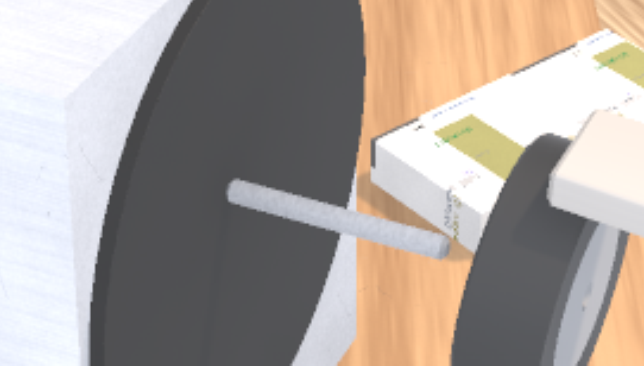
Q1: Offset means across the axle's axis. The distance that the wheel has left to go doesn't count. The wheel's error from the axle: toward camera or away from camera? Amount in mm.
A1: Toward camera, 6 mm.
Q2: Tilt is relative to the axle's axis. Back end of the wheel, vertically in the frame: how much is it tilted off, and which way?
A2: 4°, down
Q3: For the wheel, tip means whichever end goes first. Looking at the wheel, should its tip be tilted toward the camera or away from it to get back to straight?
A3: away
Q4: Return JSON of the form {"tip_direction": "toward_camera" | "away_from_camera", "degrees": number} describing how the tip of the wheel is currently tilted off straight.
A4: {"tip_direction": "toward_camera", "degrees": 3}
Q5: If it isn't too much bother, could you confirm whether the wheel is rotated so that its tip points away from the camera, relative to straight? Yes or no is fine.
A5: No
